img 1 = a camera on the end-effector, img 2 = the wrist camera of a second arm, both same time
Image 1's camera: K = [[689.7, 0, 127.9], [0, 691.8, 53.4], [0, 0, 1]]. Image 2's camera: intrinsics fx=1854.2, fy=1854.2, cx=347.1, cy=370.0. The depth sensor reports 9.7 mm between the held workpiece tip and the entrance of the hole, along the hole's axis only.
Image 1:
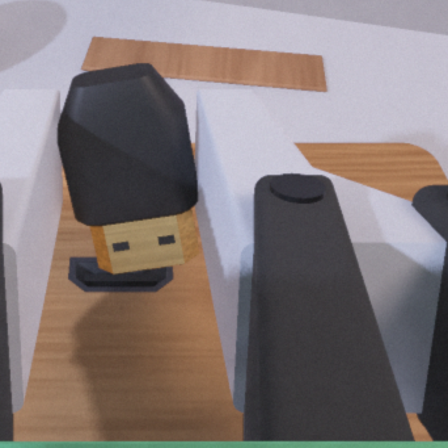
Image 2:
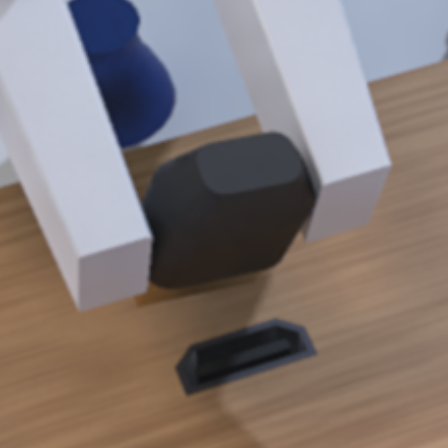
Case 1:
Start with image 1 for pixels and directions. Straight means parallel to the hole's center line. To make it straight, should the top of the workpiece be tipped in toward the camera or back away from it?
It should be tipped 16 degrees in toward the camera.
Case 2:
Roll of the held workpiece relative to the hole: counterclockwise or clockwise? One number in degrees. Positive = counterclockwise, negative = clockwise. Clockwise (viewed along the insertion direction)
0
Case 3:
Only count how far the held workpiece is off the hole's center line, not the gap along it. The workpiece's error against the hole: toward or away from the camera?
Toward
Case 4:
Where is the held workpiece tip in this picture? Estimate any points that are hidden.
(149, 260)
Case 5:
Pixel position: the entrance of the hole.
(120, 274)
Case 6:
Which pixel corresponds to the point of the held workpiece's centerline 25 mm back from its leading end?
(115, 94)
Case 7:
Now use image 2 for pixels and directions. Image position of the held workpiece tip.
(190, 277)
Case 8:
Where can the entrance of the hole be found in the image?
(242, 353)
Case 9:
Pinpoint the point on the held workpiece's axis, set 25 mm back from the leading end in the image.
(243, 174)
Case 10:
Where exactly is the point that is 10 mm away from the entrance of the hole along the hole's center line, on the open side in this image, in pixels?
(240, 302)
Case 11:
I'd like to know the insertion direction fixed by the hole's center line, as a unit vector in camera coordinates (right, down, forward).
[-0.02, 0.55, 0.84]
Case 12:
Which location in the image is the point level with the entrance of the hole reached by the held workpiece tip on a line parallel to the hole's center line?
(194, 327)
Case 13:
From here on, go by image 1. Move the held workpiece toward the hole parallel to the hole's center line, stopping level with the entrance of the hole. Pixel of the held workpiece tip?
(148, 304)
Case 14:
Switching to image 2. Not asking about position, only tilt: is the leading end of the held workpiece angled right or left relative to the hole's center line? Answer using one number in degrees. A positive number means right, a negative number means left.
-14
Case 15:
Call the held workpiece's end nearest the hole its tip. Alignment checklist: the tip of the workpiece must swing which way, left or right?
right
